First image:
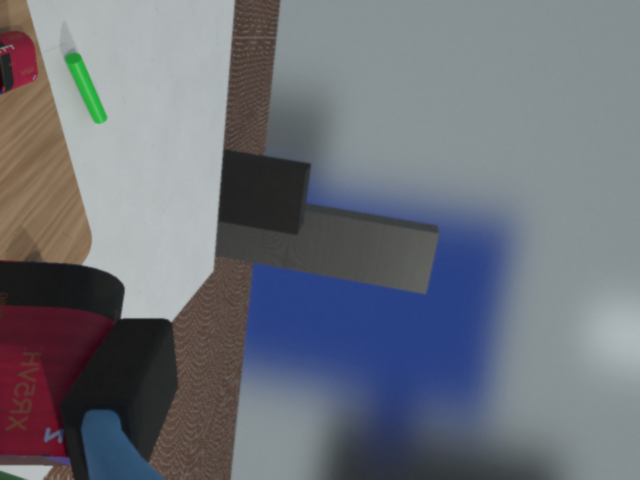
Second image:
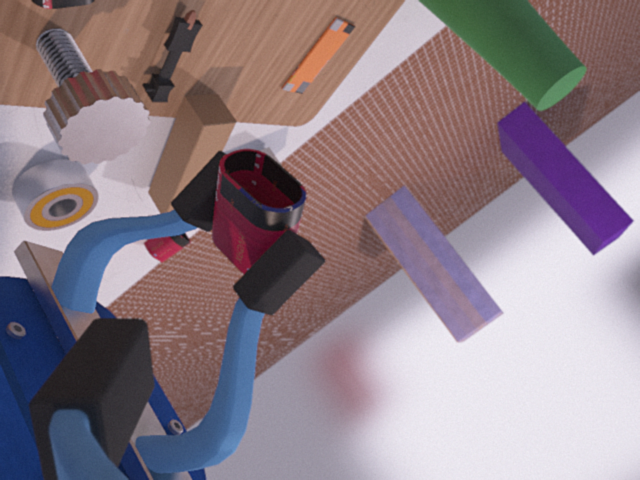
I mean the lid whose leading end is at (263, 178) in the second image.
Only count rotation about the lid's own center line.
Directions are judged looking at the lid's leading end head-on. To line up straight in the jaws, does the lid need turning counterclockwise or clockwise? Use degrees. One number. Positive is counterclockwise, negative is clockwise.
-7.1
